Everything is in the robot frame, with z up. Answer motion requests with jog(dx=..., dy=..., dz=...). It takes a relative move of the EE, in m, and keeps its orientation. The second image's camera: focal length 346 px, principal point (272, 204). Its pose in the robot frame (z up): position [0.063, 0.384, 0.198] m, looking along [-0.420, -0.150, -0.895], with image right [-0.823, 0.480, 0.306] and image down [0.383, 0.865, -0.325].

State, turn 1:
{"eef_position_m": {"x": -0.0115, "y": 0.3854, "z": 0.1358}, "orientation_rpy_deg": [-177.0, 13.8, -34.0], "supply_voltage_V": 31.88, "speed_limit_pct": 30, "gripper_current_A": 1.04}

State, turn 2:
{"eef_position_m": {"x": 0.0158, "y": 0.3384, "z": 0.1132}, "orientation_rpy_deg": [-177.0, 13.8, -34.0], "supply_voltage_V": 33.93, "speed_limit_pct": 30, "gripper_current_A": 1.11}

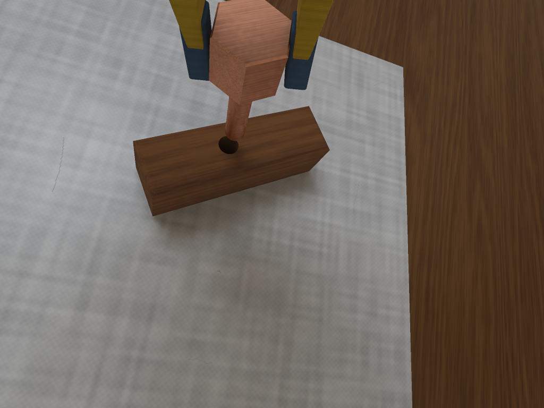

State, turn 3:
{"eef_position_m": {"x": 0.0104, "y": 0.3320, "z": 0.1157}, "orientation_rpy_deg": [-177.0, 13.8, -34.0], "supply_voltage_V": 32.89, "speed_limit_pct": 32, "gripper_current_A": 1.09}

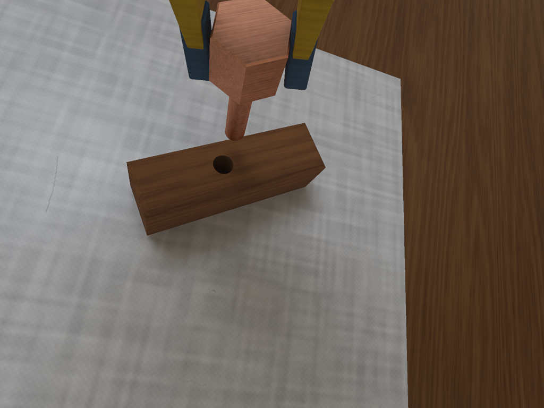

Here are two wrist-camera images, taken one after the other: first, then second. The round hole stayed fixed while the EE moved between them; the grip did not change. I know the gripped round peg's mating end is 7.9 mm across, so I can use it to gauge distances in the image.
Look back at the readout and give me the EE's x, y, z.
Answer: {"x": 0.0104, "y": 0.3320, "z": 0.1157}

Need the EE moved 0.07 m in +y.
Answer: jog(dx=0.0000, dy=0.0700, dz=0.0000)

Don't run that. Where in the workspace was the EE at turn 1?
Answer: {"x": -0.0115, "y": 0.3854, "z": 0.1358}
